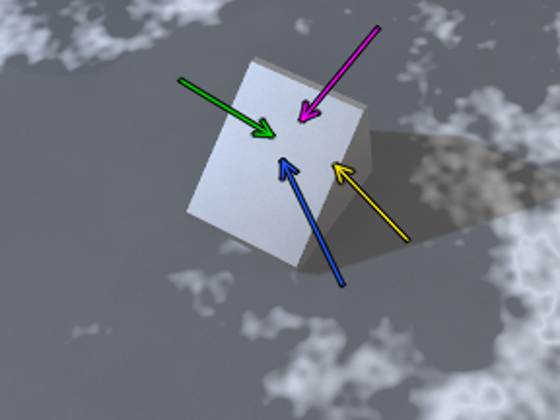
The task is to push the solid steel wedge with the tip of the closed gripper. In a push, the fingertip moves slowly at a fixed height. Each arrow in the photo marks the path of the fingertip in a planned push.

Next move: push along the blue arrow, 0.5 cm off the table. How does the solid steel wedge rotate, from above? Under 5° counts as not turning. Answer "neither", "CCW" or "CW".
CW
